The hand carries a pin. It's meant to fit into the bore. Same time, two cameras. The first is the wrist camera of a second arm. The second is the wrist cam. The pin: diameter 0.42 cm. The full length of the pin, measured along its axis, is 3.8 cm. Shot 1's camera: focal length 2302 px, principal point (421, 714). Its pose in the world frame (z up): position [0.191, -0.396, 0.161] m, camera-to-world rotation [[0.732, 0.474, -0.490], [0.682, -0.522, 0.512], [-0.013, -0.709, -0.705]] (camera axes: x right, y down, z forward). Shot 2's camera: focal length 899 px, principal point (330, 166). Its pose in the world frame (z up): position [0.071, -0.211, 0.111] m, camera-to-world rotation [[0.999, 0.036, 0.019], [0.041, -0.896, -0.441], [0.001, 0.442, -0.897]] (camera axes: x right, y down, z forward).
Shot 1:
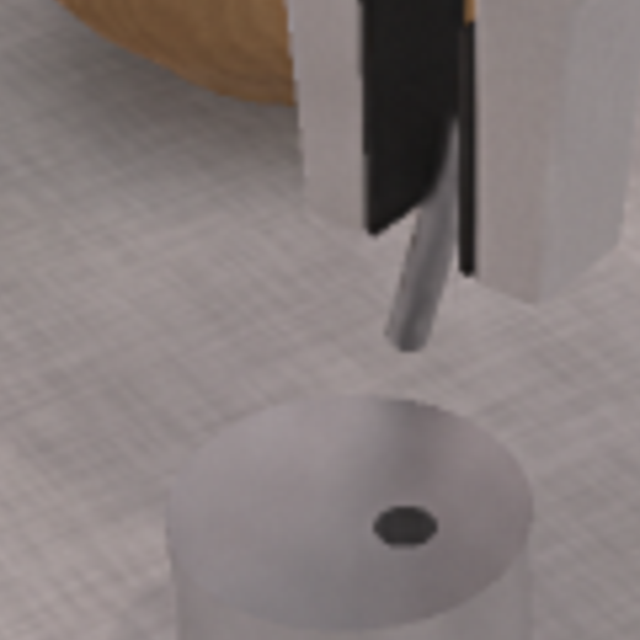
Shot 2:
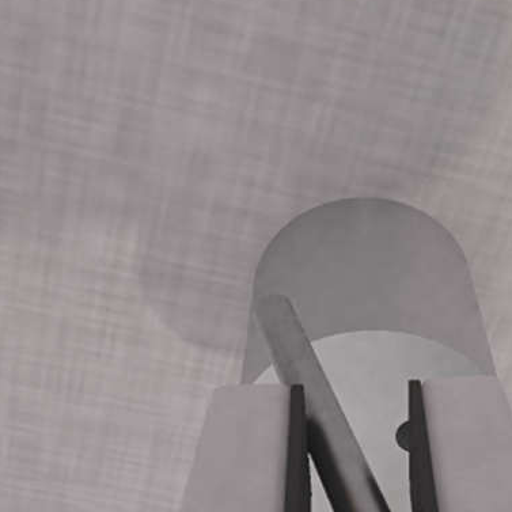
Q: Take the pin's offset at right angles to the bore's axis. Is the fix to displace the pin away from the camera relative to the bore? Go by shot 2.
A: Yes
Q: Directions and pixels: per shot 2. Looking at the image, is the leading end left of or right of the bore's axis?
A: Left
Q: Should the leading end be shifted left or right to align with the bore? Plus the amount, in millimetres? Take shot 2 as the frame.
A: Right, 16.0 mm
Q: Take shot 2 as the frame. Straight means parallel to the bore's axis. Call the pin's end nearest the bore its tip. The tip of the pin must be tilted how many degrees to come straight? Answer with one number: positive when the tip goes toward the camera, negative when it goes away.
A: -4°
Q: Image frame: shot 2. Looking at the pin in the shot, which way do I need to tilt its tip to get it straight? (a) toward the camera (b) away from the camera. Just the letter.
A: b
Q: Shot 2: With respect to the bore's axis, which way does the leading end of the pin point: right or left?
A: Left
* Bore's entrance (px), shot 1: (405, 526)
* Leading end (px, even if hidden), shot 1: (405, 337)
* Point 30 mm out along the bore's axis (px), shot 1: (398, 231)
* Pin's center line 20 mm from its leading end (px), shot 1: (449, 191)
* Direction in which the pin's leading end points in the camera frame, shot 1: [-0.20, 0.50, 0.84]
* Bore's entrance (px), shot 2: (419, 435)
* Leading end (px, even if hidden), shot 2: (271, 307)
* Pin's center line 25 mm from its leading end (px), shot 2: (350, 486)
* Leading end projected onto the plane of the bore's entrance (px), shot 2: (271, 298)
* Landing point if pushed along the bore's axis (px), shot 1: (406, 352)
